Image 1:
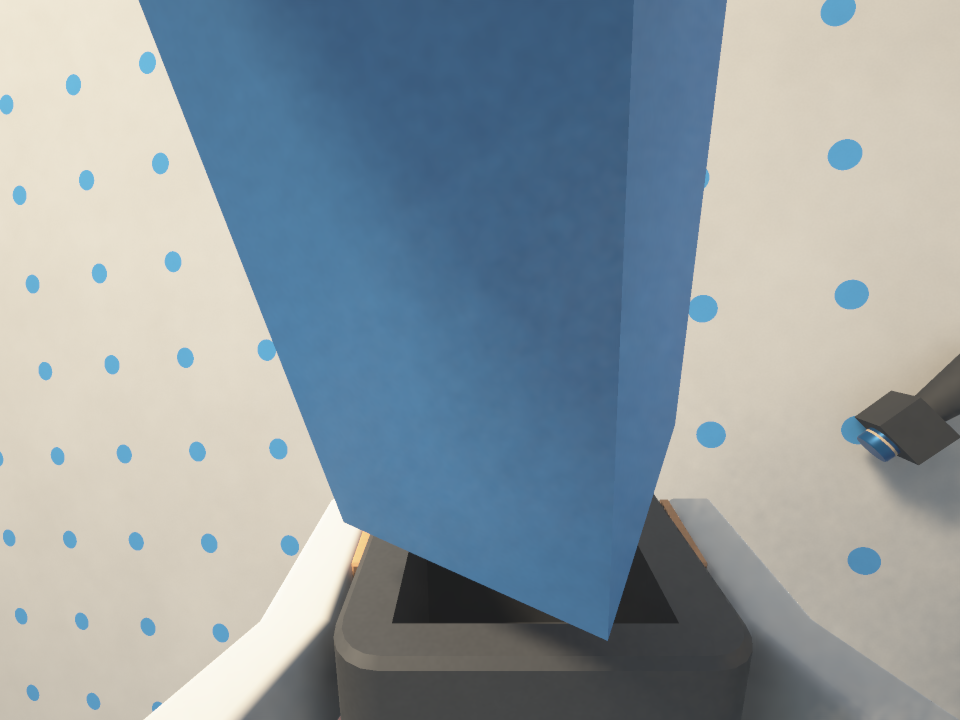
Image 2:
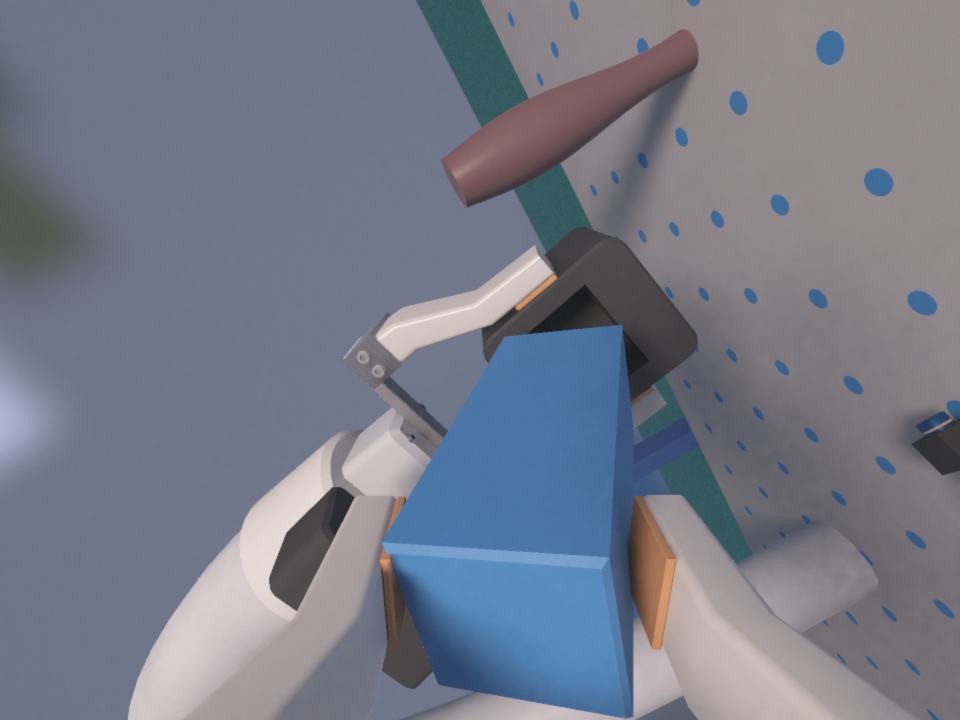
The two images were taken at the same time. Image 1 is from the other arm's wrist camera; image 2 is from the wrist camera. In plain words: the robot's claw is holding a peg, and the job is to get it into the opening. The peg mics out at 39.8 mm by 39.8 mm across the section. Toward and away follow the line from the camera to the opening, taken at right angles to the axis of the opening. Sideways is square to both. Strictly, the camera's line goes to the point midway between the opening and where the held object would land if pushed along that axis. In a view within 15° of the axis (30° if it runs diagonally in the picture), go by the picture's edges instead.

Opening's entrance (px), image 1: [522, 536]
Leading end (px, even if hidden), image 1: [520, 475]
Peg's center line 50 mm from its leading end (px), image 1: [486, 137]
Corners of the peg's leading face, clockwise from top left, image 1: [477, 390], [665, 432], [600, 632], [356, 524]
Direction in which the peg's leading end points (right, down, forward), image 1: [0.12, 0.85, 0.51]
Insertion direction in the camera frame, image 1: [0.00, 0.97, 0.24]
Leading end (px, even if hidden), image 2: [569, 381]
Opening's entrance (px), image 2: [576, 358]
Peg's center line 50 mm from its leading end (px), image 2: [547, 471]
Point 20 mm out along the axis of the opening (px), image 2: [588, 378]
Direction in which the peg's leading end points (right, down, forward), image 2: [0.28, -0.44, 0.86]
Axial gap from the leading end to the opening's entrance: 15.3 mm
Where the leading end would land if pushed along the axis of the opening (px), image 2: [562, 365]
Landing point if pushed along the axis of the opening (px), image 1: [518, 558]

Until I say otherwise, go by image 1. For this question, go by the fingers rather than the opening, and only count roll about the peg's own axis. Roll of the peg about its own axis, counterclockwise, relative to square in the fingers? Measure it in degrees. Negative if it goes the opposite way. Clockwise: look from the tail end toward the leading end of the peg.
+13

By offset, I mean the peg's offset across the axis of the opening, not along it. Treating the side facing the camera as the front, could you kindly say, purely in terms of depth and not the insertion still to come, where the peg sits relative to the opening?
In front of it

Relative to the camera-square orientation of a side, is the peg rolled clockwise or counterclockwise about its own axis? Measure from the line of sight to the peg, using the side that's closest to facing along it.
Clockwise

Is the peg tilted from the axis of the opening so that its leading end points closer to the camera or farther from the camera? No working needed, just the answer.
Farther

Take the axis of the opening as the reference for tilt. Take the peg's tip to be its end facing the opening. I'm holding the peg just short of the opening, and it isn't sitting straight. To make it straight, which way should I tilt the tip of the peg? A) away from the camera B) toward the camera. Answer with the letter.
B

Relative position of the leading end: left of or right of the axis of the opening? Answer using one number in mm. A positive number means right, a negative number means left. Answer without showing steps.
-0.6

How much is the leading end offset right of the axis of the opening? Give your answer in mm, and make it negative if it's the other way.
-0.6

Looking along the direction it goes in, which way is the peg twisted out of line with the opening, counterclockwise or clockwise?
It's twisted 30° clockwise out of line.

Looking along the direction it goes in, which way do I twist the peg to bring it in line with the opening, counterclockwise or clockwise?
Twist it 30° counterclockwise.
